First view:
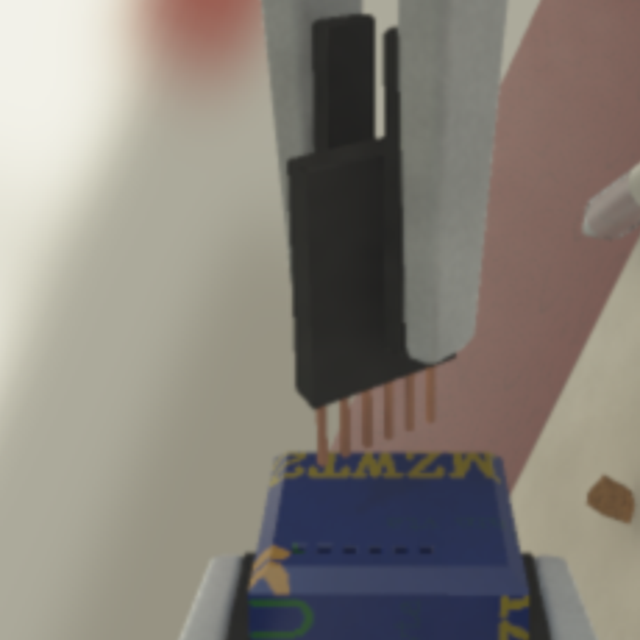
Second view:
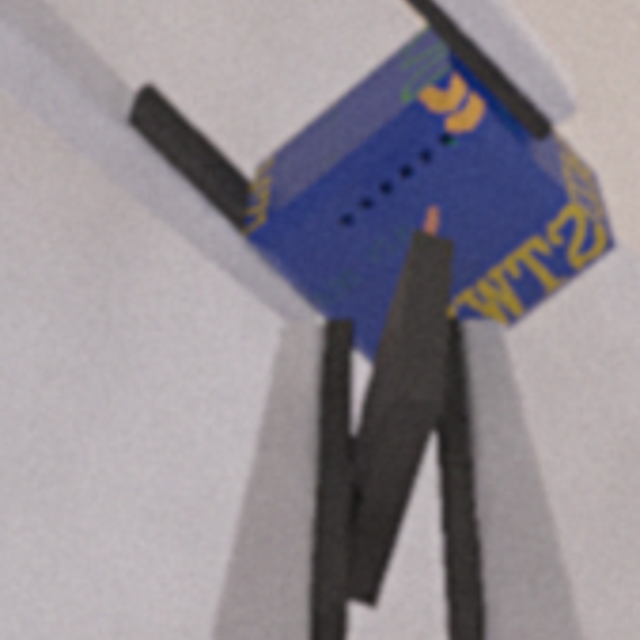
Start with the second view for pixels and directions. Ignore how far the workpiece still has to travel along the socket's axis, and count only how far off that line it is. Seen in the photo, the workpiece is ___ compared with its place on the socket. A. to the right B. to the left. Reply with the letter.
A
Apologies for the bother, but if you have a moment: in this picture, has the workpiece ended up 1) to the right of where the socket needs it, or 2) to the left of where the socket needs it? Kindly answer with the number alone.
1
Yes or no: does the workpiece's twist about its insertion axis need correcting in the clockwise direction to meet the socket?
Yes
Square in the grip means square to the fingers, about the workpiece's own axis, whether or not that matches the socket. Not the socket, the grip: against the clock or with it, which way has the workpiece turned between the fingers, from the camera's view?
with
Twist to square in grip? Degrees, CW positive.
-17°
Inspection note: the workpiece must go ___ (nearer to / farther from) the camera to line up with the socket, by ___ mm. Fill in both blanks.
Nearer to, 3.9 mm
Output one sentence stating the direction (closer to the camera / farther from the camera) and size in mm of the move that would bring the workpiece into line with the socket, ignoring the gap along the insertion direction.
Move it 3.9 mm closer to the camera.
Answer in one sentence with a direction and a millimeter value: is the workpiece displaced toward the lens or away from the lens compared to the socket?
It is displaced 3.9 mm away from the lens.
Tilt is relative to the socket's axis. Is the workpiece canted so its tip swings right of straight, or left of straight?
Right
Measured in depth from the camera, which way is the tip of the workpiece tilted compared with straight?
Away from the camera
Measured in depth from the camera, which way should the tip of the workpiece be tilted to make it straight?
Toward the camera
